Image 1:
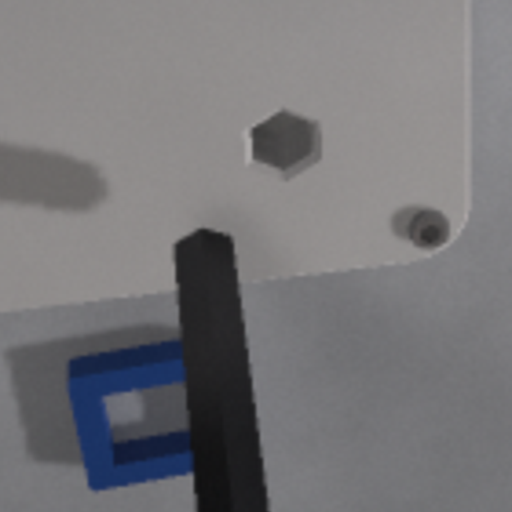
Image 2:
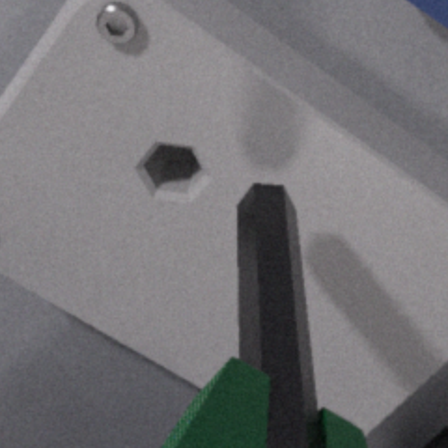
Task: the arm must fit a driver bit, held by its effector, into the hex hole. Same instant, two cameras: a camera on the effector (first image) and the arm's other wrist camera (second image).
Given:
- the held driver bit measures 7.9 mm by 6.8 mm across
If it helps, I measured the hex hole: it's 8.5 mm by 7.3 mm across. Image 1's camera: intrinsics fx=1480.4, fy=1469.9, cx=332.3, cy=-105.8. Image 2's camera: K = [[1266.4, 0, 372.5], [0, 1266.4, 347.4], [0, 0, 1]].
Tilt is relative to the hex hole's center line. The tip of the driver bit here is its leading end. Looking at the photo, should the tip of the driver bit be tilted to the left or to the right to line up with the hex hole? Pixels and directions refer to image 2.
To the right.
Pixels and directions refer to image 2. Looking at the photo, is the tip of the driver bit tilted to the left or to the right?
To the left.
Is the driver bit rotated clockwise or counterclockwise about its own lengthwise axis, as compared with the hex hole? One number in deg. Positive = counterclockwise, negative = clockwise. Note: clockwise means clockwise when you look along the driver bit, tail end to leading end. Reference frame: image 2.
1
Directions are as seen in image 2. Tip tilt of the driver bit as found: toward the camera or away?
As found, the tip is tilted 8° away from the camera.
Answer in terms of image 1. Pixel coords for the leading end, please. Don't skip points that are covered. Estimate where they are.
(203, 249)
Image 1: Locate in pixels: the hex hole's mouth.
(283, 145)
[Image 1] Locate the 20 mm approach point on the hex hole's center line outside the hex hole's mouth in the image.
(305, 244)
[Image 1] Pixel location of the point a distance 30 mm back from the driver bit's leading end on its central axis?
(228, 467)
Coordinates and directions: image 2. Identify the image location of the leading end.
(266, 206)
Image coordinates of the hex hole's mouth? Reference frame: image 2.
(173, 173)
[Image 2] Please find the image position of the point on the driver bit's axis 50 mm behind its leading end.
(280, 423)
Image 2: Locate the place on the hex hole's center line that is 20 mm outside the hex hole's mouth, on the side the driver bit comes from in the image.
(153, 256)
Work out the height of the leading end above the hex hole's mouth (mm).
7.7 mm
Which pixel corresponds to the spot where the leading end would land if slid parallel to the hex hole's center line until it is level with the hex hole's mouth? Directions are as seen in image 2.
(270, 175)
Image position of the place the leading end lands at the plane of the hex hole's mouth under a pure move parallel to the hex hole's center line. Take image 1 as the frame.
(199, 210)
